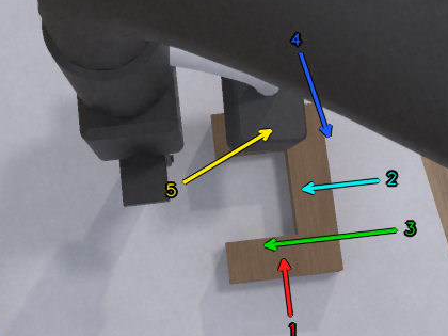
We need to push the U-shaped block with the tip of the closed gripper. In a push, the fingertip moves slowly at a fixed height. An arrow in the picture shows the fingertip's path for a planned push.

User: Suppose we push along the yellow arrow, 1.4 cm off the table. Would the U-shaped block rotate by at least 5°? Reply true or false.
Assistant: true
